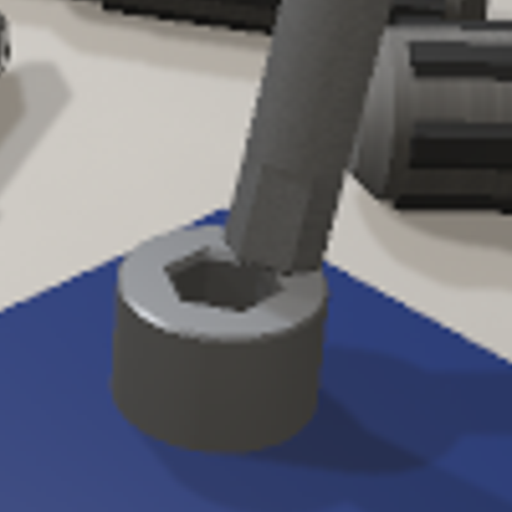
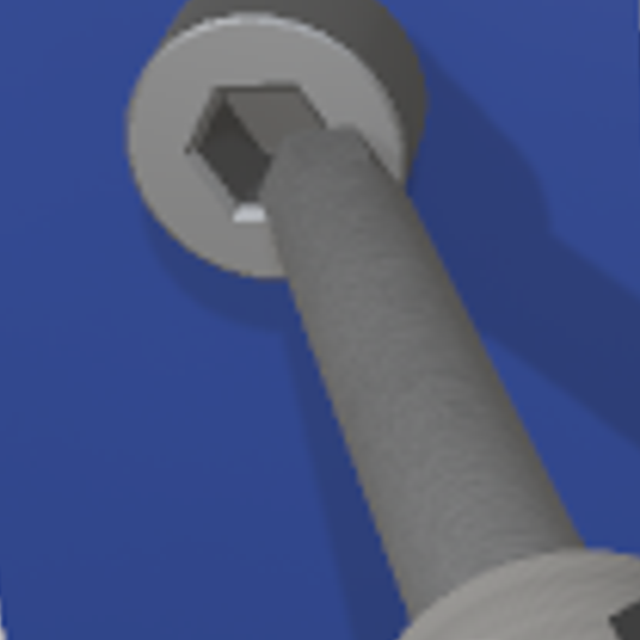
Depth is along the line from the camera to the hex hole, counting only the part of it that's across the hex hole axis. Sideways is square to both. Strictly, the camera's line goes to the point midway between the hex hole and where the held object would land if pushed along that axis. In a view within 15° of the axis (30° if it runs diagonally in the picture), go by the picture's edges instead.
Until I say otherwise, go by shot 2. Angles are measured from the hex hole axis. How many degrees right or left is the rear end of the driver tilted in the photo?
13° right.
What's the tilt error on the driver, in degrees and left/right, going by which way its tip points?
13° left
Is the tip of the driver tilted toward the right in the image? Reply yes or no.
no
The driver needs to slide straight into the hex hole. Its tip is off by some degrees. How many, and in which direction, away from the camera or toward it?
10 degrees, away from the camera.
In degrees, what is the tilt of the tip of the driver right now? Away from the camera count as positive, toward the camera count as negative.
+10°
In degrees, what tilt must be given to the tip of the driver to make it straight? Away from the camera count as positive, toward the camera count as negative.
-10°
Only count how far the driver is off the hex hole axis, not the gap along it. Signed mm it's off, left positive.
-4.7 mm
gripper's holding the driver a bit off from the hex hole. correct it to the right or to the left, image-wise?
to the left
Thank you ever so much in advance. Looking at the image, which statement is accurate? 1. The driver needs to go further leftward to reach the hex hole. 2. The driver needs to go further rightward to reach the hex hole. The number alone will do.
1
